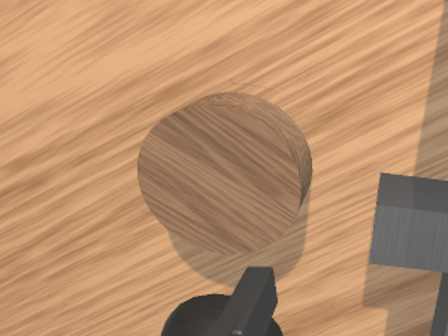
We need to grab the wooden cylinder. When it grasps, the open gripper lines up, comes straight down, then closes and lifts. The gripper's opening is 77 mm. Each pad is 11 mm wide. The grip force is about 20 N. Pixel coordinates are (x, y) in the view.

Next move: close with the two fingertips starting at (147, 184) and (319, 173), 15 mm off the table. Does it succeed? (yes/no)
yes
